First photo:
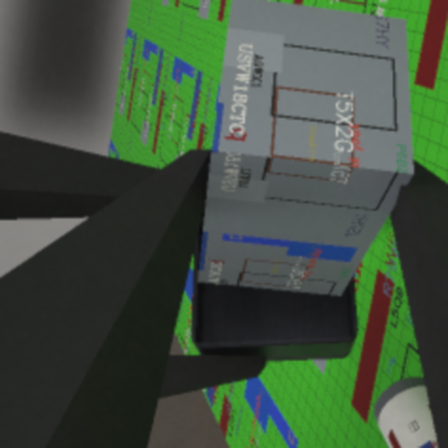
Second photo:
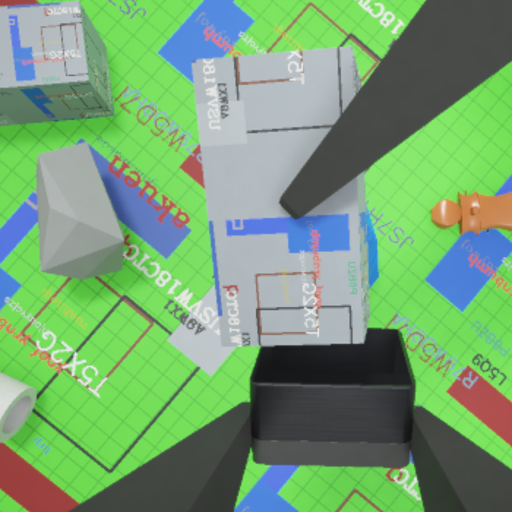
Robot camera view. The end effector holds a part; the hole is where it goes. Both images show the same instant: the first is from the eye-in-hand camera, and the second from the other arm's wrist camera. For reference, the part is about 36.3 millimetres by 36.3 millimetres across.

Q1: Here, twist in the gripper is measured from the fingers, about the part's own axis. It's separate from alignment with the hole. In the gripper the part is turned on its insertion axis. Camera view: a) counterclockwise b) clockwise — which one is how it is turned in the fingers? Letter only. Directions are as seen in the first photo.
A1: b

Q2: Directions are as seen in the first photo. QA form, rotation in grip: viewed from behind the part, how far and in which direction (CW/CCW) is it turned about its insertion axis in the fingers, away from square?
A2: 2° CW

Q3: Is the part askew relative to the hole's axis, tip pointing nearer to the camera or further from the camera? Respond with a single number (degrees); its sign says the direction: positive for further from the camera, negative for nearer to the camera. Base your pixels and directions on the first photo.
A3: -4

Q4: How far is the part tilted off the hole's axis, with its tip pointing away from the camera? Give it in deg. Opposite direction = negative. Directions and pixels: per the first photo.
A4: -4

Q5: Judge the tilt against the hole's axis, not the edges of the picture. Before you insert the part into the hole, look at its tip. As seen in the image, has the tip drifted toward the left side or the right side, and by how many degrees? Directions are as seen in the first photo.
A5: The left side, 9 degrees

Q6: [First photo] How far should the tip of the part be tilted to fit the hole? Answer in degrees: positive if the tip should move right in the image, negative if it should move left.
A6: +9°

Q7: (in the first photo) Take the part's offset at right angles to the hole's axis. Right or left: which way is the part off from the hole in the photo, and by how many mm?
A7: Right, 1.1 mm

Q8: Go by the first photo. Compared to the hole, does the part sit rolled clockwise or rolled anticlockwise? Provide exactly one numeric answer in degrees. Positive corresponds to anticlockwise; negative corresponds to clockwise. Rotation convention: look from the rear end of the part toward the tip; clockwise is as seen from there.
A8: -5

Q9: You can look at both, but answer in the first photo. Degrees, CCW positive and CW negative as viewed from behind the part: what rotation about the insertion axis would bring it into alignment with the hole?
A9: 5°

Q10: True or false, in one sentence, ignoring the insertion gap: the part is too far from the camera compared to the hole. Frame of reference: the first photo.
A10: True, it is too far from the camera.

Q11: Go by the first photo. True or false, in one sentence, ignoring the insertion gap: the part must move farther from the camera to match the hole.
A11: False, it must not move farther from the camera.
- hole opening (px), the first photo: (273, 261)
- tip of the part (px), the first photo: (274, 222)
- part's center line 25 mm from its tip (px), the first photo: (287, 178)
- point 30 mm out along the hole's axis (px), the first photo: (270, 224)
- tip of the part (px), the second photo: (303, 329)
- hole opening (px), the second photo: (333, 352)
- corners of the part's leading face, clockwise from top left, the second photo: (221, 346), (255, 318), (370, 315), (363, 343)
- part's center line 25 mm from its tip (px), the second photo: (296, 239)
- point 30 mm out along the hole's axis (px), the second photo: (336, 248)
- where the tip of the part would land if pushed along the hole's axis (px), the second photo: (303, 350)
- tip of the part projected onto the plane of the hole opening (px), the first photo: (275, 230)

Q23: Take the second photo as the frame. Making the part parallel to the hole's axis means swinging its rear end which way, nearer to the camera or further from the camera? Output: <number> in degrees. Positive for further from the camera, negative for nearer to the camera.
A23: -9

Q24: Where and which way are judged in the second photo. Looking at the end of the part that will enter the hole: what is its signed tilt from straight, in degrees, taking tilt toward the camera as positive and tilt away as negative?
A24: 9°
